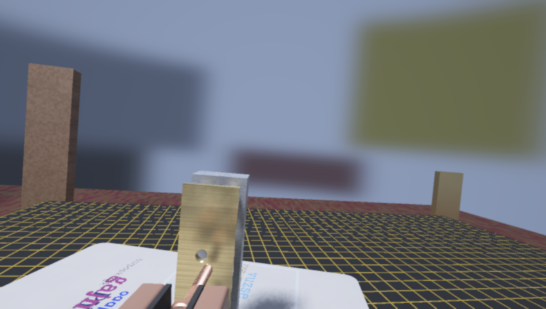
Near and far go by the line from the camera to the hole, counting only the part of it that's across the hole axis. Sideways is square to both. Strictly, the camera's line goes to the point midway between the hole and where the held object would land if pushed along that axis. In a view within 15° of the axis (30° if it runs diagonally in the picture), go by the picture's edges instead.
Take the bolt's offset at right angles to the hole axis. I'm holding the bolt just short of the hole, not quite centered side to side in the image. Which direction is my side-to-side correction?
Leftward.

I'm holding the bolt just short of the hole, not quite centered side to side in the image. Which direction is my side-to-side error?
Rightward.

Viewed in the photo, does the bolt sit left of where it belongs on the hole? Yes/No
No

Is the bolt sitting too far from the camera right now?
Yes

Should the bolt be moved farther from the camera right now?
No

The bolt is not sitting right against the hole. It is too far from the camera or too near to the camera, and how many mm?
Too far from the camera, by 1.4 mm.
